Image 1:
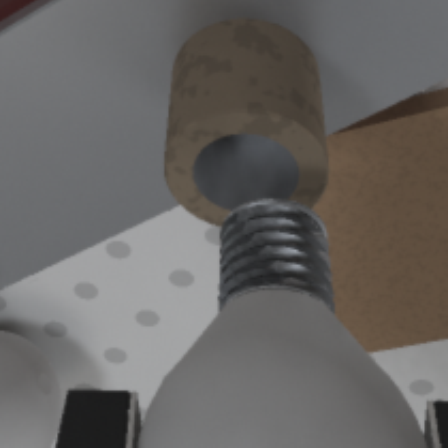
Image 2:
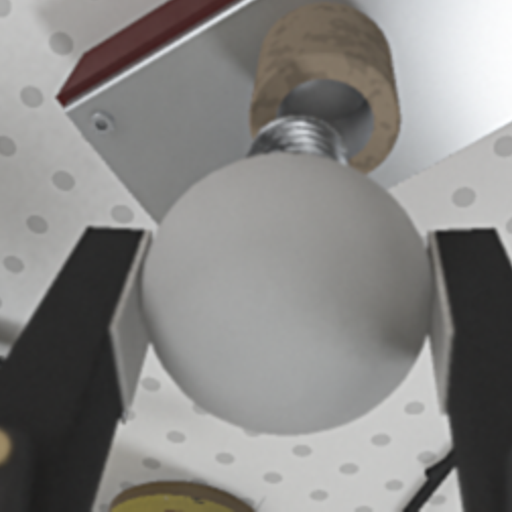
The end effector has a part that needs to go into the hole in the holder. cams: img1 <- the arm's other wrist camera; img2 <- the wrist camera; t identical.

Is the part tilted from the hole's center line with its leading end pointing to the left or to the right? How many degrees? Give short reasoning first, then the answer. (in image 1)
Leading end at [273, 232]
20 mm back along its center line: [278, 373]
If it were straight, that would be at [278, 367]
The difference has a component of 0.2 px to the right
At about 9.03 px/mm, that's 0.2 / 9.03 = 0.0 mm
Its tail end leans asin(0.0 / 20) = 0° that way
Final answer: 0°
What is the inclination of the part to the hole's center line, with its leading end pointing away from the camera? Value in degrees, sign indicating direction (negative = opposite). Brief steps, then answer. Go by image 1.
If it were straight, the part would be seen about 46° from end-on
It's seen about 50° from end-on
Its tail end leans 50 - 46 = 4° further from the camera, so its leading end points nearer to the camera
Final answer: -4
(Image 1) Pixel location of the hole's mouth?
[245, 174]
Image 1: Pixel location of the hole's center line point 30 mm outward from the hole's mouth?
[246, 362]
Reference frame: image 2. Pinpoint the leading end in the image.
[298, 158]
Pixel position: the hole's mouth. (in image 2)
[324, 122]
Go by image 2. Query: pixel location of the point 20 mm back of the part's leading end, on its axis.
[292, 235]
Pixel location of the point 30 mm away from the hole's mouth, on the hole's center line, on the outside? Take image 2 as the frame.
[323, 242]
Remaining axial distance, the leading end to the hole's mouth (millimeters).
10.4 mm
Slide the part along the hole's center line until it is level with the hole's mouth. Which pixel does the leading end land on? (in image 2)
[300, 122]
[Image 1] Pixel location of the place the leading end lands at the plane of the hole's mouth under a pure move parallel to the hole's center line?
[271, 174]
